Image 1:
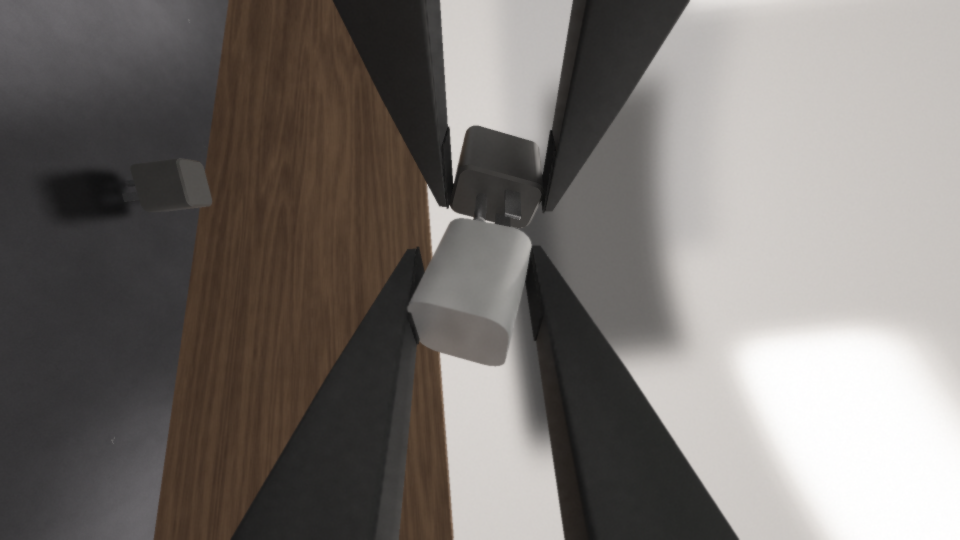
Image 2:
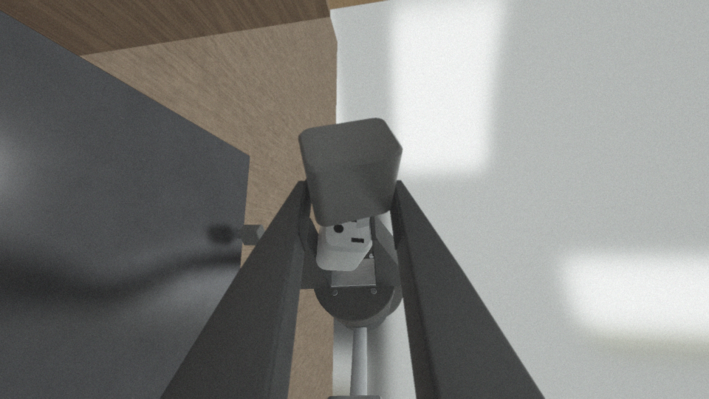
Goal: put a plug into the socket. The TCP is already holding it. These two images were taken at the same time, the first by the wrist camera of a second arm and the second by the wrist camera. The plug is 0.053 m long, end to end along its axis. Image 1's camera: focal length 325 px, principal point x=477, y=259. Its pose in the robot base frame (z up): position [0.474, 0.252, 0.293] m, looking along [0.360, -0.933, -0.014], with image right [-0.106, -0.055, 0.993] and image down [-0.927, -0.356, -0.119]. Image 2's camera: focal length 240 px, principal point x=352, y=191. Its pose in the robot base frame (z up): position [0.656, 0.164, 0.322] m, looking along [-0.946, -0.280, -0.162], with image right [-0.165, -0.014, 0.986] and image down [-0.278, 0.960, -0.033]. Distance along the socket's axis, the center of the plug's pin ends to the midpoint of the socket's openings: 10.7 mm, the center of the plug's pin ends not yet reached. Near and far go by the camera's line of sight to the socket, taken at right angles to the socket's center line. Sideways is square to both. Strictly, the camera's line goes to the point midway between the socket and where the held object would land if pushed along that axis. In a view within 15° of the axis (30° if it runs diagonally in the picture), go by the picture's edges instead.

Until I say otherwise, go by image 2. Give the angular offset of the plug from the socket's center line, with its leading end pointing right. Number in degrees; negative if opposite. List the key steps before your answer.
Leading end at x=350, y=218
50 mm back along its center line: x=349, y=146
If it were straight, that would be at x=377, y=155
The difference has a component of 29.1 px left
At about 2.65 px/mm, that's 29.1 / 2.65 = 11.0 mm
Its tail end leans asin(11.0 / 50) = 13° that way, so its leading end points right
Answer: 13

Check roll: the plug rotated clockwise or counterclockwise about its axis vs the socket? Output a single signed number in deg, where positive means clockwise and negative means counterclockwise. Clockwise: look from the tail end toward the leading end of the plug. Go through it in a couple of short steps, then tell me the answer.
Across its leading end, its midline runs from x=335, y=222 to x=364, y=215
Matched to the socket, that would run from x=334, y=219 to x=365, y=218
So it's rolled about 14° counterclockwise
Answer: -14
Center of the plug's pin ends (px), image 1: x=494, y=226
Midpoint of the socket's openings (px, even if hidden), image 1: x=490, y=245
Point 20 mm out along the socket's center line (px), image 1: x=503, y=209
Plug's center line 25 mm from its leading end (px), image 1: x=496, y=188
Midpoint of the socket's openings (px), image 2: x=348, y=229
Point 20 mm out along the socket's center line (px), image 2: x=356, y=211
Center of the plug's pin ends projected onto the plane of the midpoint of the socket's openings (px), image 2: x=346, y=227
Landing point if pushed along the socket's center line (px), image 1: x=486, y=246
